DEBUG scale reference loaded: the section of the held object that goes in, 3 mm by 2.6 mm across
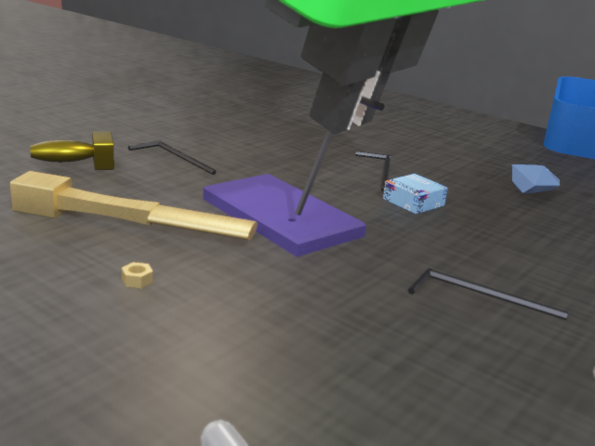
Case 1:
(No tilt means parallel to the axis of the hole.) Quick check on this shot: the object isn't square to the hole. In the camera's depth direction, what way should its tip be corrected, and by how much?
Away from the camera, 14°

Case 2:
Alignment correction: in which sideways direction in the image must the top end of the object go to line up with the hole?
Left

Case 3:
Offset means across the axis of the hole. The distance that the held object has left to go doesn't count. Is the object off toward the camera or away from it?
toward

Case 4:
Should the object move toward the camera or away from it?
away

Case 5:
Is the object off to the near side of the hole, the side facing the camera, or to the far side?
near

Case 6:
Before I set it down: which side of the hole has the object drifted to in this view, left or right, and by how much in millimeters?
Right, 2.2 millimeters

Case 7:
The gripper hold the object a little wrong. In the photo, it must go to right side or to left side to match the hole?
Left side
